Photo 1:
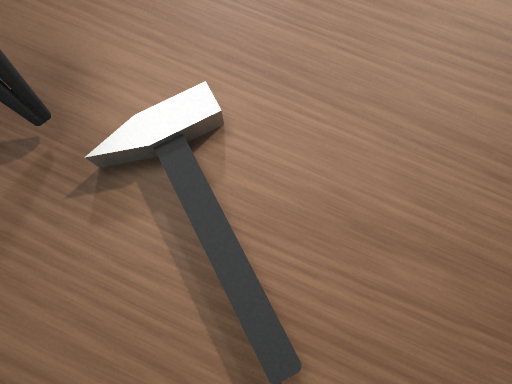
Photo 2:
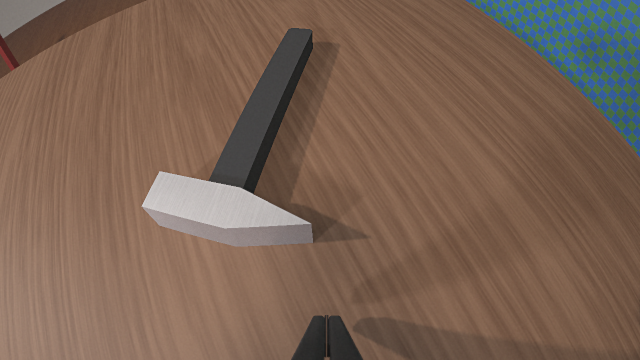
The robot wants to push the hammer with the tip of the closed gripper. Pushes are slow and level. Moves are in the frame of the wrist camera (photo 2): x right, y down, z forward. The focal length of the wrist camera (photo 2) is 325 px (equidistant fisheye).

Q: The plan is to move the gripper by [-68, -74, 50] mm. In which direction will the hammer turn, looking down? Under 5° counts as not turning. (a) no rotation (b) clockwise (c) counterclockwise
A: c
